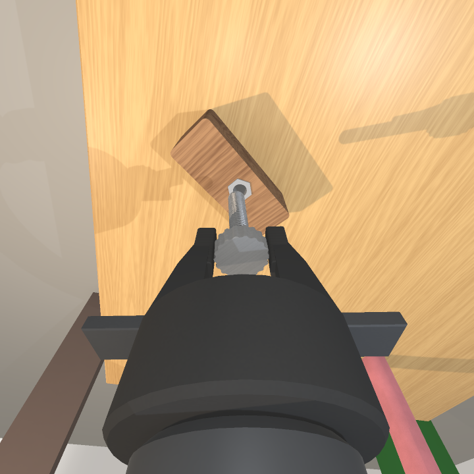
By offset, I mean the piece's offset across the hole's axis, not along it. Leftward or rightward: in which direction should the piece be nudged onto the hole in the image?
Rightward
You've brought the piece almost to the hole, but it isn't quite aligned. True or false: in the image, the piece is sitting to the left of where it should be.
True
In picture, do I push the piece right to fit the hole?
Yes
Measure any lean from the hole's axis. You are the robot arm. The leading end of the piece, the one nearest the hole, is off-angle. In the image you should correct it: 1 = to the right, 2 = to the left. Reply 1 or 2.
1
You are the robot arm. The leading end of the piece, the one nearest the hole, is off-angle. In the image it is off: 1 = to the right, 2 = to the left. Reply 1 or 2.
2
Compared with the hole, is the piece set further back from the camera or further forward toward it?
Further forward
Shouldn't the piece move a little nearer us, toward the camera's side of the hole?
No
